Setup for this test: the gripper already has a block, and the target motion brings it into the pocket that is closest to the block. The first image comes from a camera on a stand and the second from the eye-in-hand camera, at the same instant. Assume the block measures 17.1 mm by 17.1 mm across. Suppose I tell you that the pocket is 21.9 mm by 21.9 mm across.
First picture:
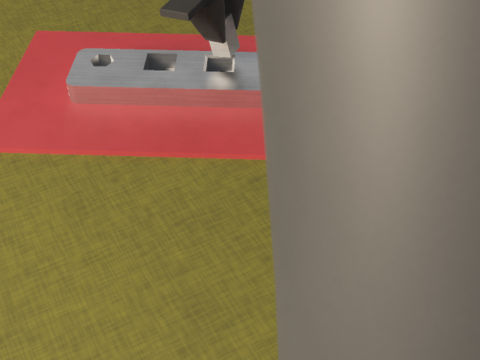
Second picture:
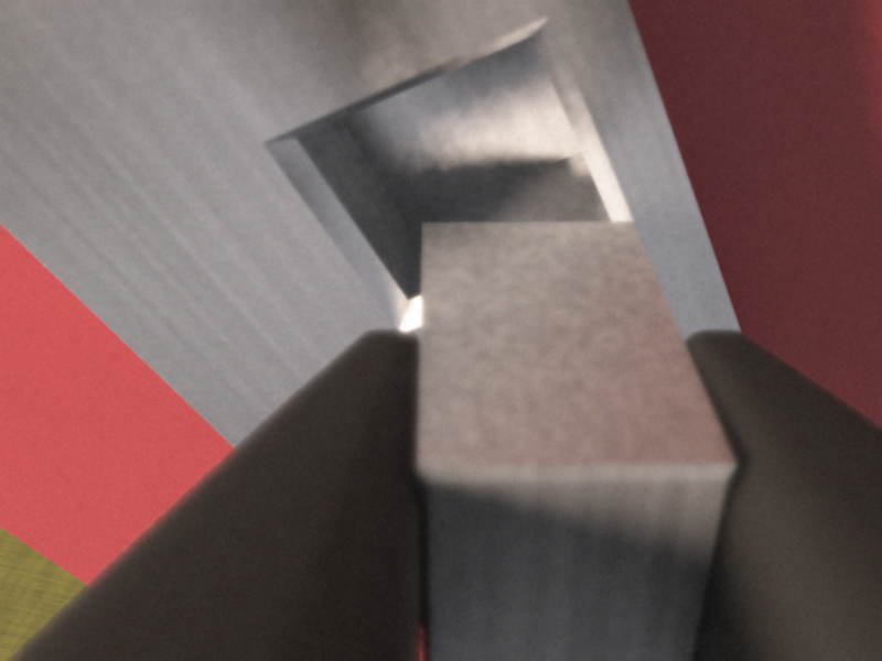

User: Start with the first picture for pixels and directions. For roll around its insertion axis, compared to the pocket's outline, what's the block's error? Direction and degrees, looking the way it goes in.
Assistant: Clockwise 25°

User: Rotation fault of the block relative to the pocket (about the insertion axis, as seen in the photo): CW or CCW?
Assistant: CW

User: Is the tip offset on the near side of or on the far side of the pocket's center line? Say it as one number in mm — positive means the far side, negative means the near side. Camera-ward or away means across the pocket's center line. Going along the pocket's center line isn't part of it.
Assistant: +2

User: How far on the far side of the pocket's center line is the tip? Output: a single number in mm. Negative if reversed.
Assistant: +2

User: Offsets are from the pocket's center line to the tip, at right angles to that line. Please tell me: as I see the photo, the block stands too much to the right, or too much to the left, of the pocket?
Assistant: Too much to the right

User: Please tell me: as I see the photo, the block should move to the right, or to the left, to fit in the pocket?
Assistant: To the left

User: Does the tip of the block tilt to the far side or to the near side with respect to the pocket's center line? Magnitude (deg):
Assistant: near side, 5 deg

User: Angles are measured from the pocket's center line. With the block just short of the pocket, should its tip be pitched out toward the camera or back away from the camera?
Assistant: Back away from the camera

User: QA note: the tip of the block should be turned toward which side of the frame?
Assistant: Left

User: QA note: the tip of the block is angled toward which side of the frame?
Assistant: Right
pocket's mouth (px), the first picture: [219, 63]
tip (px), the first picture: [226, 52]
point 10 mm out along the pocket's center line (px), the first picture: [219, 53]
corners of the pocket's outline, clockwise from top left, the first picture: [207, 55], [232, 56], [231, 70], [205, 70]
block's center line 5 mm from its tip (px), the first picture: [225, 47]
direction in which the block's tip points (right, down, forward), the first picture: [0.22, 0.75, 0.62]
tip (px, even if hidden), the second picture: [523, 309]
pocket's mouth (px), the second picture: [463, 197]
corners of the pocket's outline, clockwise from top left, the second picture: [294, 151], [534, 48], [616, 238], [408, 314]
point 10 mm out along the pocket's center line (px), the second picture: [471, 271]
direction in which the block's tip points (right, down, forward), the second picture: [-0.01, -0.52, 0.85]
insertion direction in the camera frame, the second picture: [-0.05, -0.71, 0.70]
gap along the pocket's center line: 10 mm
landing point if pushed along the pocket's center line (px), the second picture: [512, 237]
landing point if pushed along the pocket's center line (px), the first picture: [227, 62]
